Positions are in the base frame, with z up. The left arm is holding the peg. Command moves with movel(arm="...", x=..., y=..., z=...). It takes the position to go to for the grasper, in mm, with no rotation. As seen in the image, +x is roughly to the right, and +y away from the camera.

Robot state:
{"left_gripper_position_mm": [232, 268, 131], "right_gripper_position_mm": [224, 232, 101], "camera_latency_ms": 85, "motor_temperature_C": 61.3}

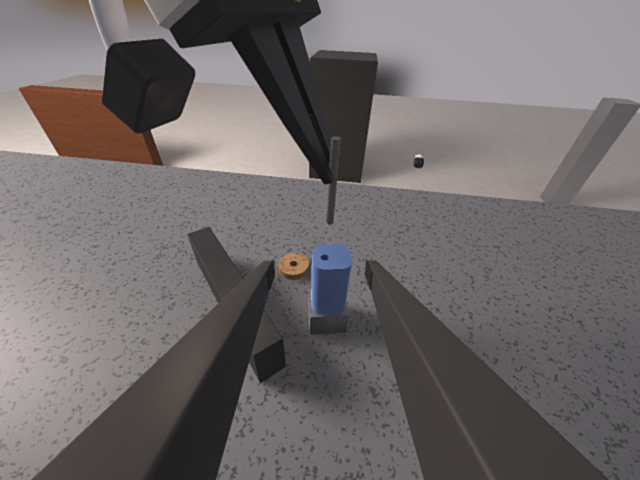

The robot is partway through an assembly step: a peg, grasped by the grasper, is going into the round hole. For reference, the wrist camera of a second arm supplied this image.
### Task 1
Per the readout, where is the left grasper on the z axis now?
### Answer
131
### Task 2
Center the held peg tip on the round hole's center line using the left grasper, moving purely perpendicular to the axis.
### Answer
movel(arm="left", x=230, y=266, z=131)
